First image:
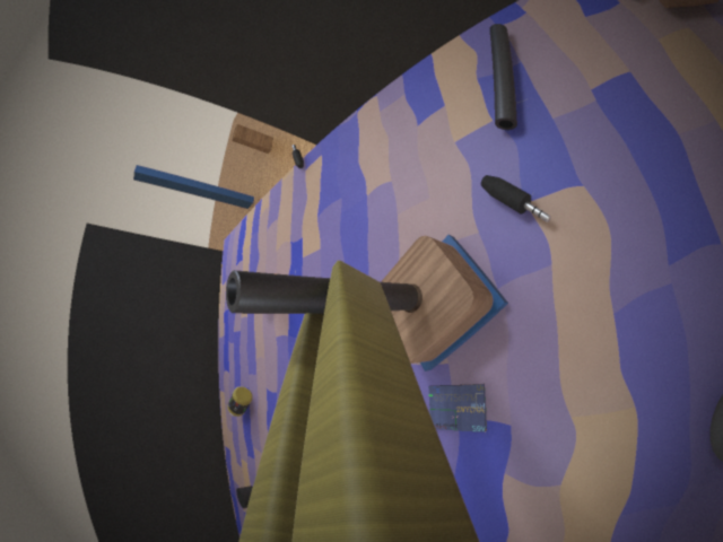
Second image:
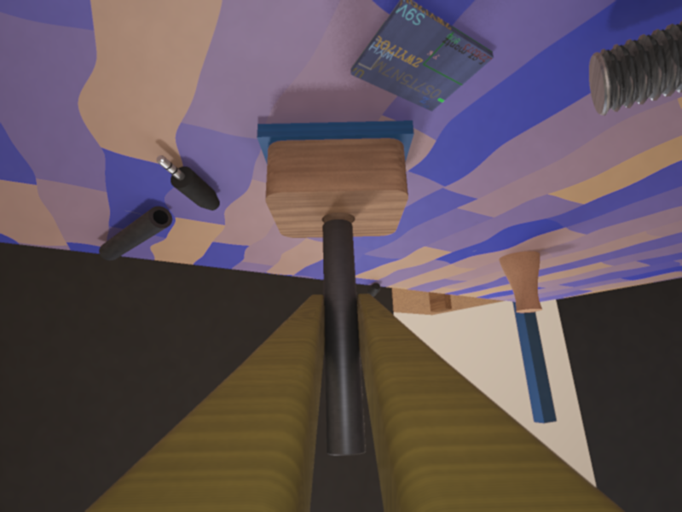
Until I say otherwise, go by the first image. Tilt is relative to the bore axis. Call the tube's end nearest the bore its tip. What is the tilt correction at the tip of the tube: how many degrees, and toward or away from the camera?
3° toward the camera
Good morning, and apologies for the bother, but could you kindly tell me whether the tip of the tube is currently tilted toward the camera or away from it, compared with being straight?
Away
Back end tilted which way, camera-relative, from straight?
Toward the camera.
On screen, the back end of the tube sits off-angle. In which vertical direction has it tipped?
Down
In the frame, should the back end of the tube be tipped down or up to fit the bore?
up
